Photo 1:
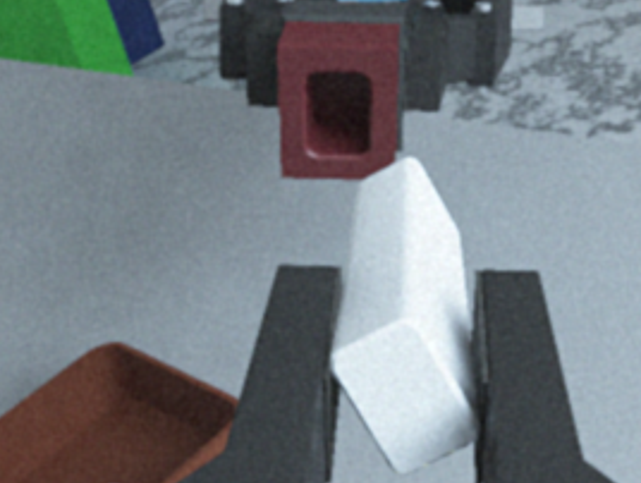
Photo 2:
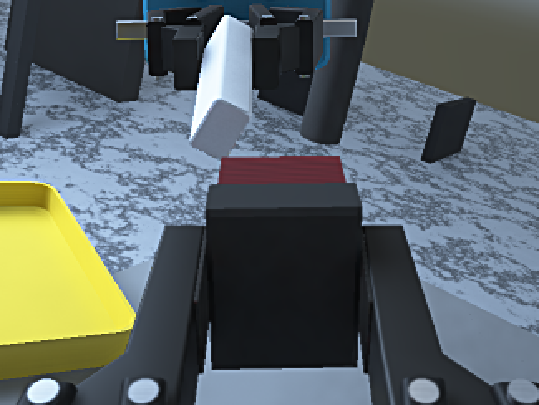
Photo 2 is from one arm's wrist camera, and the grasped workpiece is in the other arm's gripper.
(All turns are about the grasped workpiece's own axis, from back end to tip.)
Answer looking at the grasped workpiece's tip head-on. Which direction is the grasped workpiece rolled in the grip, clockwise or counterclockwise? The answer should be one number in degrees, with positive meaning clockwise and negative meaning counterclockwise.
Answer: +30.0
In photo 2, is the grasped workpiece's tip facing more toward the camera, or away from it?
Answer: toward
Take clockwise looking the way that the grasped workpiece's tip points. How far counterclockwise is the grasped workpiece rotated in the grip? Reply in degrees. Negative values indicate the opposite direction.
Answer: +30.0
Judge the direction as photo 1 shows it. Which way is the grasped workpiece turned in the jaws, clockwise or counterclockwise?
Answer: counterclockwise
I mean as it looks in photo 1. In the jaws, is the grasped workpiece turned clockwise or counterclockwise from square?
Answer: counterclockwise
